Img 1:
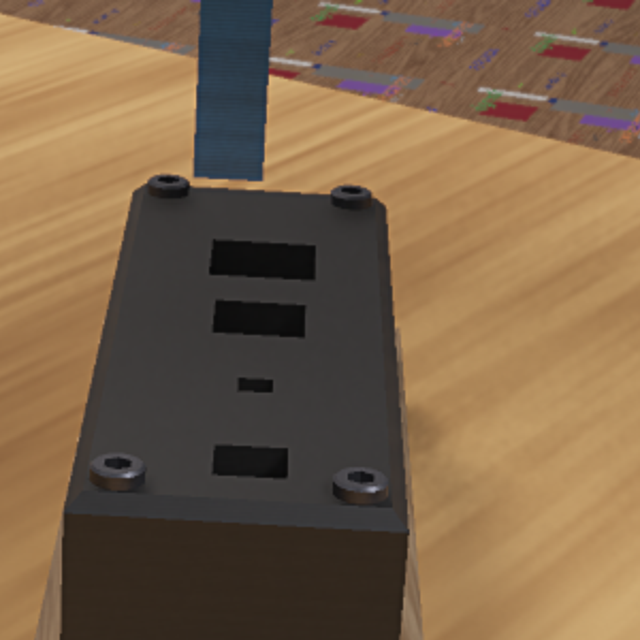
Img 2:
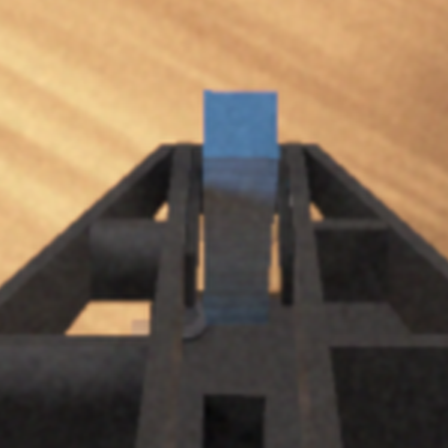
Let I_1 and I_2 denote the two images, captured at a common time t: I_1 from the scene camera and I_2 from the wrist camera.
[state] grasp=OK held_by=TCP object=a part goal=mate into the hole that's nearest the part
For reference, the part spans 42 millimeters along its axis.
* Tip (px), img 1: [228, 169]
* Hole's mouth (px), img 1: [250, 461]
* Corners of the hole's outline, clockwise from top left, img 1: [214, 444], [288, 448], [287, 479], [211, 474]
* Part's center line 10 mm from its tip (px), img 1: [232, 78]
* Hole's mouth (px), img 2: [233, 426]
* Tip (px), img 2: [235, 293]
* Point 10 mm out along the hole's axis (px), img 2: [234, 400]
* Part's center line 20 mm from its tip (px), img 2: [237, 219]
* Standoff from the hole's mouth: 34 mm
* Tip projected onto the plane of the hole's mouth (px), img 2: [232, 395]
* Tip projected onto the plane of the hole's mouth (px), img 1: [214, 460]

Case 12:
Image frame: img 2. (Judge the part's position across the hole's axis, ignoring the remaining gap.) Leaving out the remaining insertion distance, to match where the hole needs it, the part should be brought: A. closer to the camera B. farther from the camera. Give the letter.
A

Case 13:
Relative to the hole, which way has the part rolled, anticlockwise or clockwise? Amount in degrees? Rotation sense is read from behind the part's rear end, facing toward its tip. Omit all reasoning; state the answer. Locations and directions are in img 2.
1° anticlockwise

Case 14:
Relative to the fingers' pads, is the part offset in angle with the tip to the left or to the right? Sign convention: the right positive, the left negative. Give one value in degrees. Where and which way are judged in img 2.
-1

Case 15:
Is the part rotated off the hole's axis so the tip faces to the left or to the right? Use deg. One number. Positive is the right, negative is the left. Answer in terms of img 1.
0
